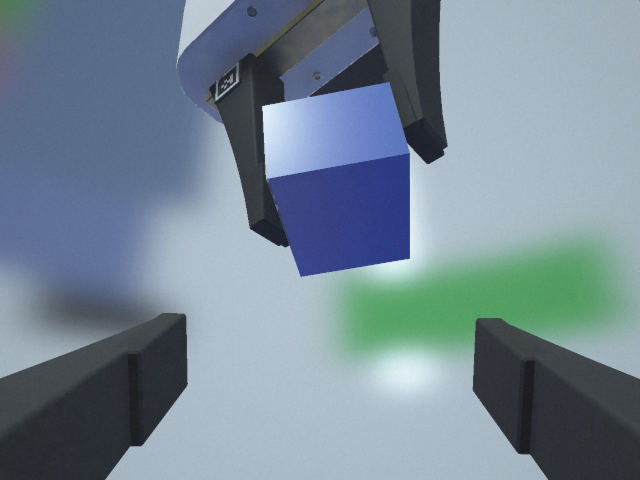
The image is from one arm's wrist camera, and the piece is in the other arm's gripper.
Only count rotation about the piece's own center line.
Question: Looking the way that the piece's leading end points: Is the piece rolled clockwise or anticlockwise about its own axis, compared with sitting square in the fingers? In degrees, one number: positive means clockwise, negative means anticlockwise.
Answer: -31

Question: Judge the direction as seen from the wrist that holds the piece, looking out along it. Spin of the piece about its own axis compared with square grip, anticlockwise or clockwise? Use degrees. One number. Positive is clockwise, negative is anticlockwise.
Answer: -31

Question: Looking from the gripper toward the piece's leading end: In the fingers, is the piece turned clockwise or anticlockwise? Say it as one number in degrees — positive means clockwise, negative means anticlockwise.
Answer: -31
